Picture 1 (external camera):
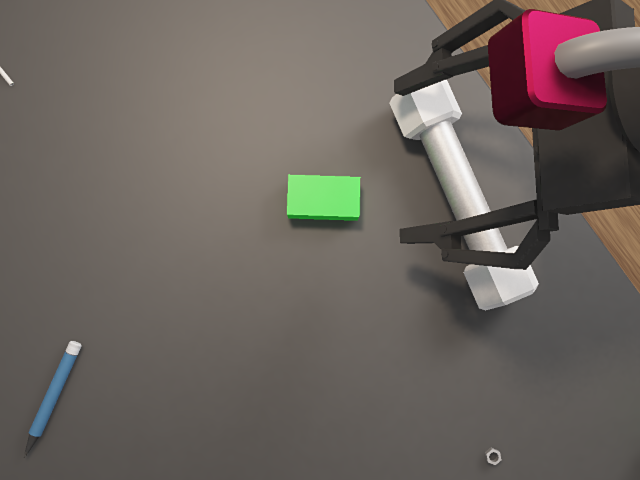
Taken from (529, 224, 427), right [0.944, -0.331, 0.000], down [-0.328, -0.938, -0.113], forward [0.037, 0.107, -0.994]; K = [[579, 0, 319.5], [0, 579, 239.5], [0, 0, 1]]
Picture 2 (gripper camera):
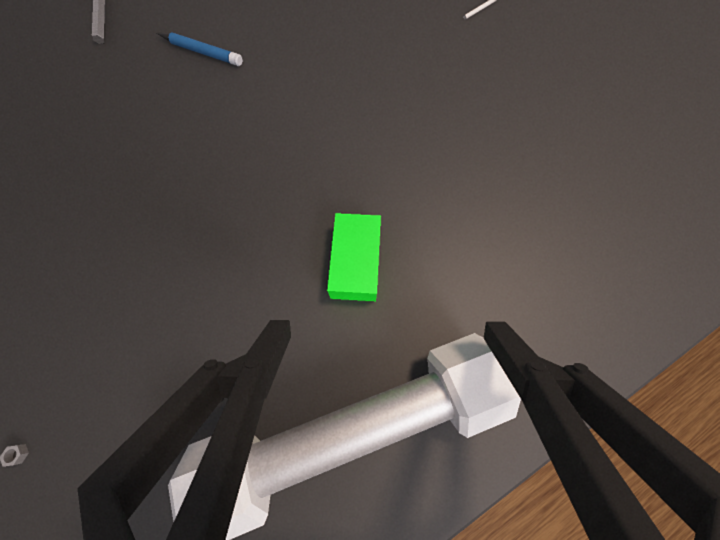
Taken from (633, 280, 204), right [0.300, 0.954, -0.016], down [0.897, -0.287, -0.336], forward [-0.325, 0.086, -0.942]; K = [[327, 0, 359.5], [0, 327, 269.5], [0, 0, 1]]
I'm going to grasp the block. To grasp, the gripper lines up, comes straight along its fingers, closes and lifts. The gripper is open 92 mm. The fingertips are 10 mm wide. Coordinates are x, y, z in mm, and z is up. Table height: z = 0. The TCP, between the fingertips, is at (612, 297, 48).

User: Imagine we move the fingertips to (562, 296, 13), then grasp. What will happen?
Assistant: It's held firmly, and lifts cleanly.
